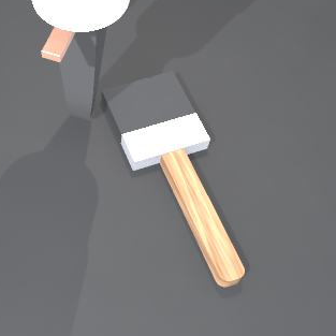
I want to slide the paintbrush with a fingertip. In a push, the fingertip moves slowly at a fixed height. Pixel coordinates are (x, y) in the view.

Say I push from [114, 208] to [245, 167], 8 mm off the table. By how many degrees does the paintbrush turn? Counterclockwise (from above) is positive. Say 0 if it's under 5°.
40
